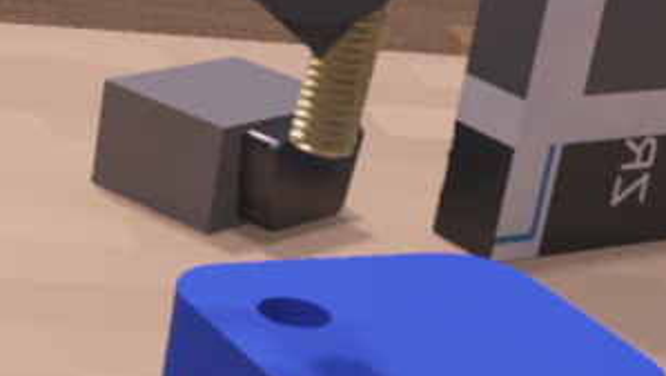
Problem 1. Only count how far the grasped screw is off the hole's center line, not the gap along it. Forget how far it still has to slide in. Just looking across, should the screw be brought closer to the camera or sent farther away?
farther away

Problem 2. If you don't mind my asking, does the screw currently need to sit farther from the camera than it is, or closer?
farther

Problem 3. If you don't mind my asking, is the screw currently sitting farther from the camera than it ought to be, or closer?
closer

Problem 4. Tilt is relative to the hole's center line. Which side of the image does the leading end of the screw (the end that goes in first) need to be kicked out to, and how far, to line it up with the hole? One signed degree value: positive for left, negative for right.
-4°

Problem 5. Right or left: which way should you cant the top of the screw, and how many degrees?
Left, 4 degrees

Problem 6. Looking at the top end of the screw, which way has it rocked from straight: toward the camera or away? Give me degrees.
Toward the camera, 4°

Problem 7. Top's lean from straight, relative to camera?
4° toward the camera.
